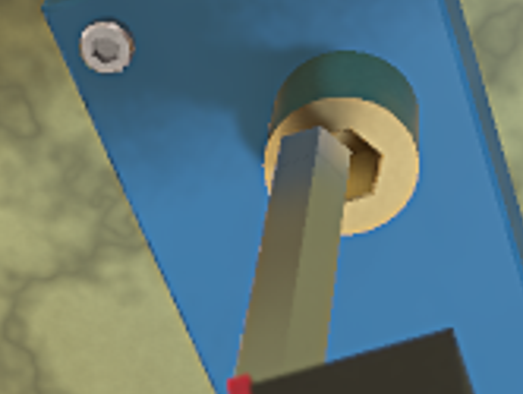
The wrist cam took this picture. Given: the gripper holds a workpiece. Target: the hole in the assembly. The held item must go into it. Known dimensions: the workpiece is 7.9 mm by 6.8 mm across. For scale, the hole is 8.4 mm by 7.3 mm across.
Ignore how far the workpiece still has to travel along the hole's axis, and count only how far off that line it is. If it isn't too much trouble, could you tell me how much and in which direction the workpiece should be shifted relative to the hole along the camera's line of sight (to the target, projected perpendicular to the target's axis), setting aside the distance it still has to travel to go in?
3 mm away from the camera
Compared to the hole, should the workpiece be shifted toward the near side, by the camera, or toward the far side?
Toward the far side, 3 mm.
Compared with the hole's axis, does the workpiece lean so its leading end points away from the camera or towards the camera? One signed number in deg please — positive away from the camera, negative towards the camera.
0
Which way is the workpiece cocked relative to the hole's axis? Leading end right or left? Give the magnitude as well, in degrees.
1° right
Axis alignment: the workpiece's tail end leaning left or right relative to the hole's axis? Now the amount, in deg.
1° left
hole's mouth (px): (340, 168)
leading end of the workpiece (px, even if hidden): (312, 159)
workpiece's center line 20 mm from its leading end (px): (294, 271)
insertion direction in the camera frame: [0.14, -0.64, 0.76]
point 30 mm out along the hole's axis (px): (324, 339)
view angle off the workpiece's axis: 29°
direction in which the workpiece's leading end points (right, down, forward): [0.16, -0.64, 0.75]
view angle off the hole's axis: 29°
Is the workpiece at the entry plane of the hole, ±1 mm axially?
no
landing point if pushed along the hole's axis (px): (314, 139)
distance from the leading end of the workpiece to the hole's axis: 4 mm
